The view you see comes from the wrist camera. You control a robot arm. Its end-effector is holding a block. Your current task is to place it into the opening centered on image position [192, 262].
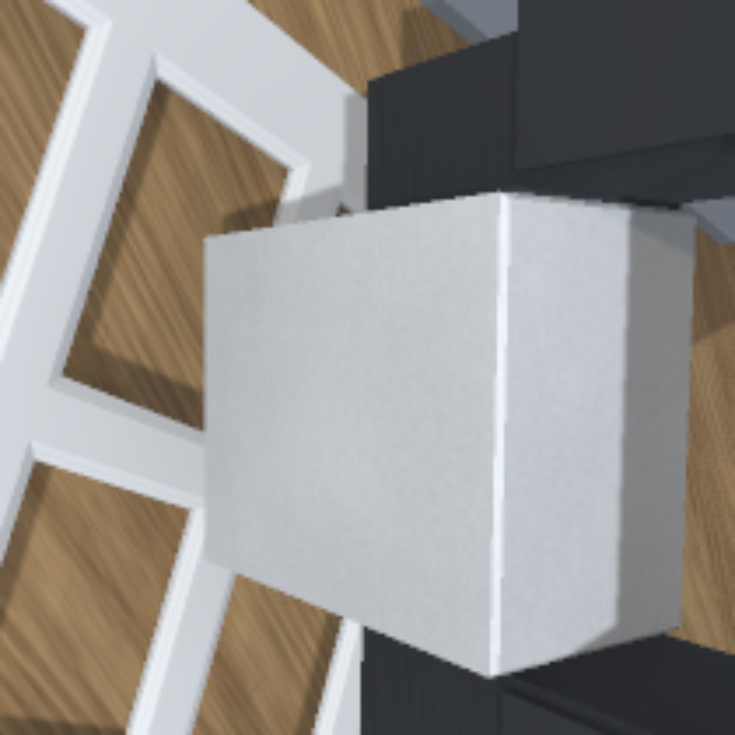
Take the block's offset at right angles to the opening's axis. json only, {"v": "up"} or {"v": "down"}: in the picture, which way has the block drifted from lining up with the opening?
{"v": "down"}

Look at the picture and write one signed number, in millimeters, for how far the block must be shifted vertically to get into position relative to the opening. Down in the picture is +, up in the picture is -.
-17 mm

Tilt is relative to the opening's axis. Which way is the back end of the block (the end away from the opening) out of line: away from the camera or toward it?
Toward it

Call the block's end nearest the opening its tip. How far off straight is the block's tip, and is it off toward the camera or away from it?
10°, away from the camera

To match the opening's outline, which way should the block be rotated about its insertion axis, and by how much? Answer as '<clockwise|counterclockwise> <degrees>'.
clockwise 21

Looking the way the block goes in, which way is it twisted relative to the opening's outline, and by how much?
Counterclockwise, 21°

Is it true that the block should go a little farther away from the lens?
No
